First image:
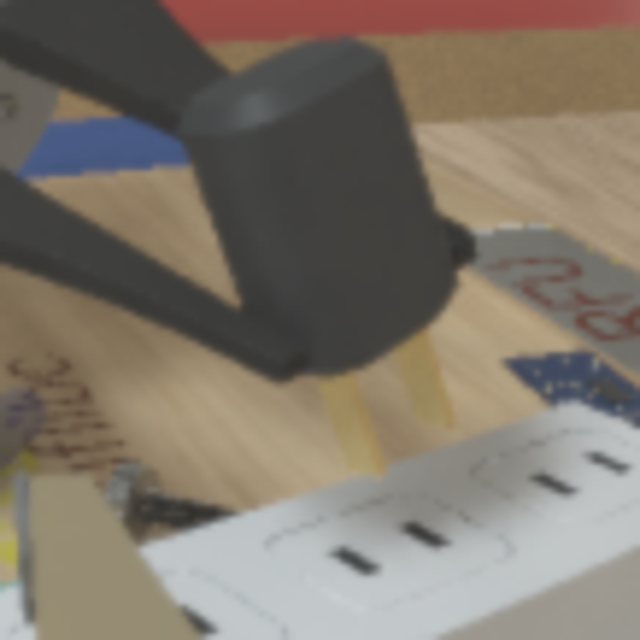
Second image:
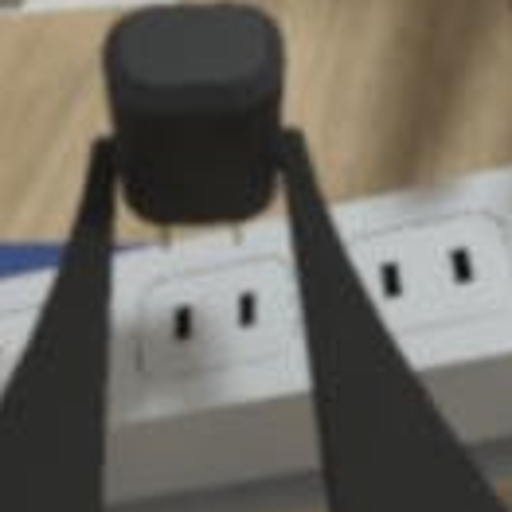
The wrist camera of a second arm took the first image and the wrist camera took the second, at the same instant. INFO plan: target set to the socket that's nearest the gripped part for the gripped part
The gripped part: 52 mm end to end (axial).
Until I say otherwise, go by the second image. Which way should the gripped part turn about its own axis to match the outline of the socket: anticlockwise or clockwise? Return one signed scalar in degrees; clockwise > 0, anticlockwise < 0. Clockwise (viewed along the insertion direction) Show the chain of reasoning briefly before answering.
Across its tip, its midline runs from x=162, y=235 to x=241, y=232
Matched to the socket, that would run from x=162, y=235 to x=241, y=232
So it's rolled about 0°
Answer: 0

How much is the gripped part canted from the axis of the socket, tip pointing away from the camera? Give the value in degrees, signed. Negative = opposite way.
17

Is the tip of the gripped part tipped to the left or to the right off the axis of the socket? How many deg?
11 degrees left

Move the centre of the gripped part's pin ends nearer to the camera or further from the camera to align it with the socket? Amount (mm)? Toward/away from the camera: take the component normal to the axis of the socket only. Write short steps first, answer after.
The second image: tip at x=201, y=233, socket at x=214, y=316
The first image: tip at x=403, y=448, socket at x=390, y=548
Let g be the gap along the axis, d the offset away from the second image's camera, and s the offset to the right in the second image
s ≈ 4.6 mm
In the second image it looks 14.0 mm out along the axis: 0.66 g + 0.75 d - 0.01 s = 14.0
In the first image it looks 13.0 mm out along the axis: 0.88 g - 0.21 d - 0.42 s = 13.0
Solving: g = 17.7 mm, d = 3.1 mm
Answer: 3.1 mm nearer
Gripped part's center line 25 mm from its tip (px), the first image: x=345, y=275
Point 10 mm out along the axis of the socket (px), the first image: x=394, y=482
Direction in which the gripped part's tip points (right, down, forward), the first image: [0.35, 0.90, 0.26]
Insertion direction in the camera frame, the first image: [0.01, 0.95, 0.30]
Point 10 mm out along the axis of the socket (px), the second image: x=197, y=283
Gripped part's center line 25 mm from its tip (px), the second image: x=198, y=153
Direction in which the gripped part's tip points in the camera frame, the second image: [0.04, 0.58, 0.82]
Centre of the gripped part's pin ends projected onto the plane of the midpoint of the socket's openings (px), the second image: x=230, y=293
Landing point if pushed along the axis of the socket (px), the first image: x=394, y=567

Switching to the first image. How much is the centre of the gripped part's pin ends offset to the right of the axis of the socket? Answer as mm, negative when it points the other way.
0.8

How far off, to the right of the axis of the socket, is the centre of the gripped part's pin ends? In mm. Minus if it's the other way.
0.8
